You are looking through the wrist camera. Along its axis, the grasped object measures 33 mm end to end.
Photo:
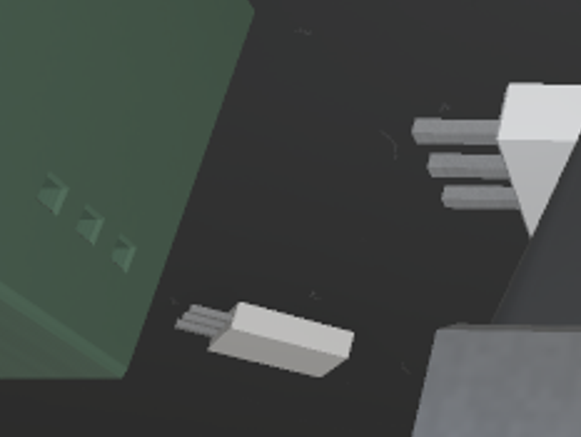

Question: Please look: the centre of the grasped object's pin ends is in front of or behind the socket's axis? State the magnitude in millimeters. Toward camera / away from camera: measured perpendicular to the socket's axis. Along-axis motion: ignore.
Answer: 9 mm behind
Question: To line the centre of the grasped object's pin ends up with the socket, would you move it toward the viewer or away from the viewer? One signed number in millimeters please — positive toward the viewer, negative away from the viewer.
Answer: 9
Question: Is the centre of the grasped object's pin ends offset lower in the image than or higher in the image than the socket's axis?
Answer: higher
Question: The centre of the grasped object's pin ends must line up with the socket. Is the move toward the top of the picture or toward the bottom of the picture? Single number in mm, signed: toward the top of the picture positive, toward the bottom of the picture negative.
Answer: -5
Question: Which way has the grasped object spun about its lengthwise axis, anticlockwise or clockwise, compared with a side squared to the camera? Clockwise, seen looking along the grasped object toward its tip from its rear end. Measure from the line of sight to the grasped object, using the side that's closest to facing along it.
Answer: clockwise
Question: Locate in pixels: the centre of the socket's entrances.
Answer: [90, 224]
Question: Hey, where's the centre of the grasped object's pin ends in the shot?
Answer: [431, 165]
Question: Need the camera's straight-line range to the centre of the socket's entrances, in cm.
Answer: 10.3 cm
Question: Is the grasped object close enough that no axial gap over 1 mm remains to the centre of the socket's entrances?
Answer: no
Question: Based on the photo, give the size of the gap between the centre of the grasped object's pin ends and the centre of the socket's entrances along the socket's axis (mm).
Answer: 25
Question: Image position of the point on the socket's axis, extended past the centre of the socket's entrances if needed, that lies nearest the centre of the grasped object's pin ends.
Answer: [394, 226]
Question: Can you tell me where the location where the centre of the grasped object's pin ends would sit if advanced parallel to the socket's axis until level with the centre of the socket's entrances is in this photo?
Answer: [155, 163]
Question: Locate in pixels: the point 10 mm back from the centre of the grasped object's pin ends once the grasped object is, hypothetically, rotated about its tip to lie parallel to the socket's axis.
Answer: [540, 165]
